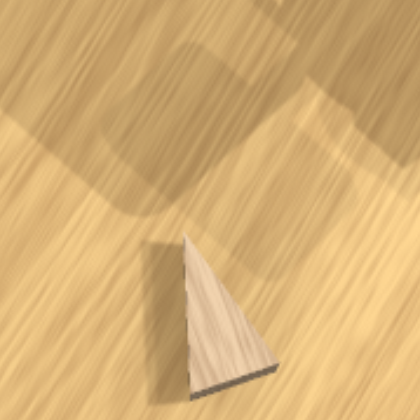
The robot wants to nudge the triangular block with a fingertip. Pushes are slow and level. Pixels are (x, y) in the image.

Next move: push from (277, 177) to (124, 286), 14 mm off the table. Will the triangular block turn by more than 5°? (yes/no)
yes
